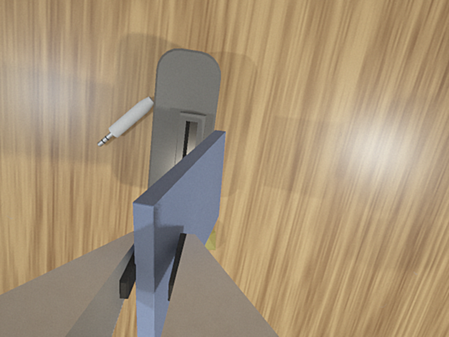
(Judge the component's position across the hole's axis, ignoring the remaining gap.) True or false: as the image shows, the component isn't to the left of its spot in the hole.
True
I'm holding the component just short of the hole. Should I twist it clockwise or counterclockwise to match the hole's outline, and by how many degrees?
Clockwise, 3 degrees.
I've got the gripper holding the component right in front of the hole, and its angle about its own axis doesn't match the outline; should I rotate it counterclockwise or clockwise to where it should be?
Rotate it 3° clockwise.
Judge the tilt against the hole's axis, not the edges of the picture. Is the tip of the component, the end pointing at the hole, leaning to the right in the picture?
Yes
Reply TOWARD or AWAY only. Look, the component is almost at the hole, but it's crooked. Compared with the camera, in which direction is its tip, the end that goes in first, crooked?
TOWARD
